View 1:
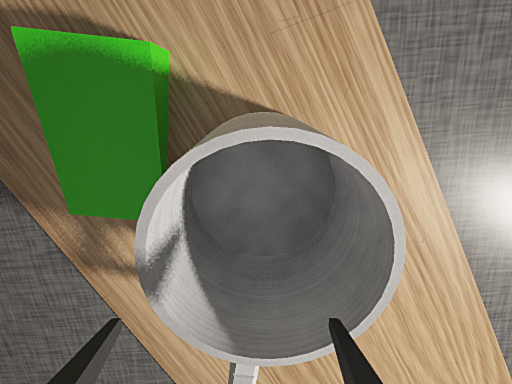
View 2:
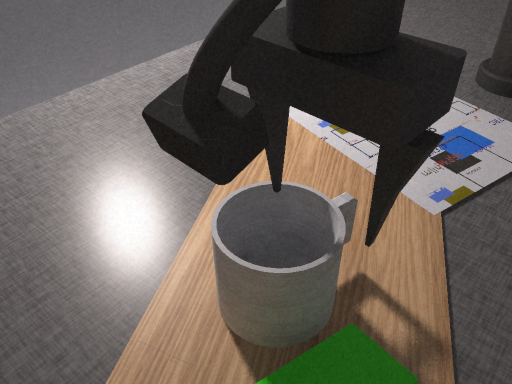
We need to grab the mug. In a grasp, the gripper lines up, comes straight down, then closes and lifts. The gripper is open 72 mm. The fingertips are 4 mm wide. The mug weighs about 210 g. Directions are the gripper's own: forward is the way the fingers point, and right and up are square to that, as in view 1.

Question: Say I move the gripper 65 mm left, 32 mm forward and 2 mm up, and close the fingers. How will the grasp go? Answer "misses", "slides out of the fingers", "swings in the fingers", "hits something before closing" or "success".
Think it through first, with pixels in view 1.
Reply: Open fingertips: (7, 266) and (168, 266)
Their height above the table: 42 mm
Way in: a finger hits the mug at (156, 312).
Answer: hits something before closing
